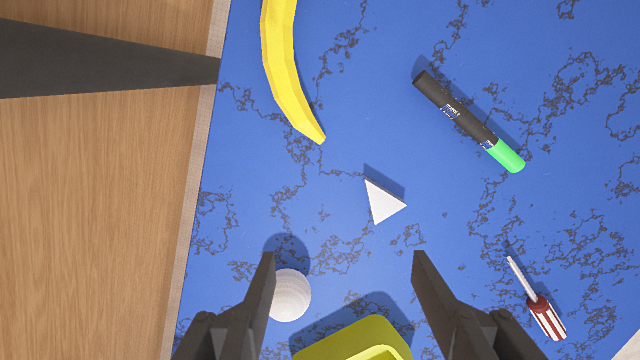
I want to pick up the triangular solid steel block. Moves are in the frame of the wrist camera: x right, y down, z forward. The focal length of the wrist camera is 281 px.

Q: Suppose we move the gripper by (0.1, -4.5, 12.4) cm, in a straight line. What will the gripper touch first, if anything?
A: Nothing

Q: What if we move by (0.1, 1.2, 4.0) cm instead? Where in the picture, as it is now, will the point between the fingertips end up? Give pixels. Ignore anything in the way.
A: (339, 265)
